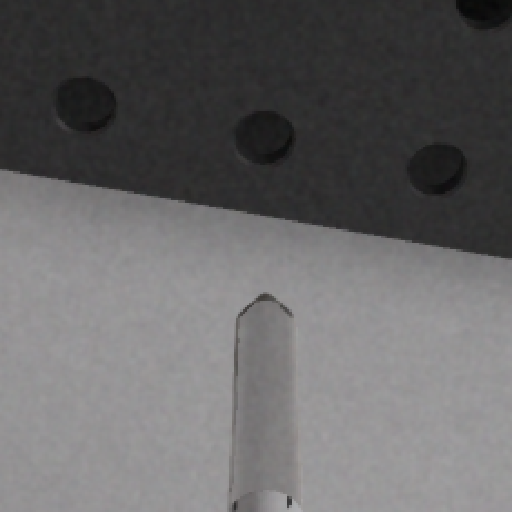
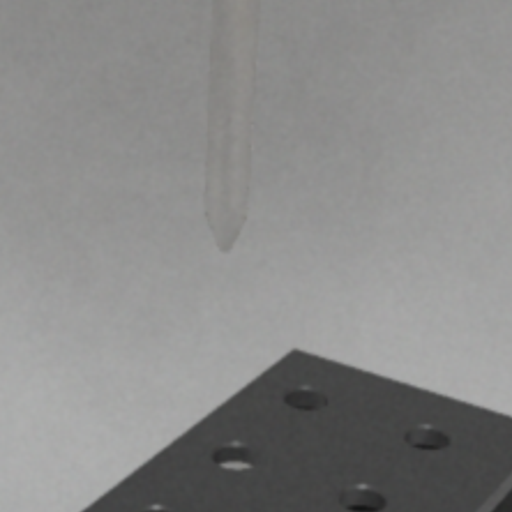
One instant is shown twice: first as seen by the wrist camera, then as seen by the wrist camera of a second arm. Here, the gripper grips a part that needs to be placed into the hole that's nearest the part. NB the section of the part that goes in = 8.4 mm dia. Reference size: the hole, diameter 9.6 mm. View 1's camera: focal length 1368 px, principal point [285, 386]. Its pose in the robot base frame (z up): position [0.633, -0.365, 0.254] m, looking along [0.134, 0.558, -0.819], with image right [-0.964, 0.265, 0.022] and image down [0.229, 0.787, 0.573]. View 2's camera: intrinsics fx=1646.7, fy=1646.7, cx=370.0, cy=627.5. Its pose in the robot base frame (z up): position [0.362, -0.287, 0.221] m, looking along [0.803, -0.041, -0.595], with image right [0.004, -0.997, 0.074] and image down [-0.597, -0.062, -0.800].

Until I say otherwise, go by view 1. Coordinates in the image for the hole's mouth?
[263, 139]
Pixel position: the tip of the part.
[265, 299]
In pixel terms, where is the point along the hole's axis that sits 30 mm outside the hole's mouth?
[264, 225]
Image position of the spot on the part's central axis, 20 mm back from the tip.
[265, 377]
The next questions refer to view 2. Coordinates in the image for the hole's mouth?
[236, 455]
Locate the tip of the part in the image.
[224, 250]
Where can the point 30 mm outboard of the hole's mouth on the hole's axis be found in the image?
[240, 324]
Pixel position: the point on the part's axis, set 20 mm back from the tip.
[229, 149]
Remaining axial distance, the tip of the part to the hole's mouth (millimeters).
44.8 mm
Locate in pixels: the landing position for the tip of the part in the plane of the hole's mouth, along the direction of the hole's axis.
[219, 451]
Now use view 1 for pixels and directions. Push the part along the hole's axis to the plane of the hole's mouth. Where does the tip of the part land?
[263, 159]
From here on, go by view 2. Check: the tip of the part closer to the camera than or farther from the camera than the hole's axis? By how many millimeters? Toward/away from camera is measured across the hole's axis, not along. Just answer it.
1.2 mm farther
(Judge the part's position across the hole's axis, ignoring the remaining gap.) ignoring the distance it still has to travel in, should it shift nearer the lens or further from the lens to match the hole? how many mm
nearer the lens, 1.2 mm
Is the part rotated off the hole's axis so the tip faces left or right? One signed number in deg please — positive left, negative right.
1
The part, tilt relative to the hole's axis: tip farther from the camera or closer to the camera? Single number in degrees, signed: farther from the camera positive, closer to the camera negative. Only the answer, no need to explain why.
0
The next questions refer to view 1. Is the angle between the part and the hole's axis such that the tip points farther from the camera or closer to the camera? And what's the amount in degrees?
1° farther
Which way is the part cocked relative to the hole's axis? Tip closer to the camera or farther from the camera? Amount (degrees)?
1° farther
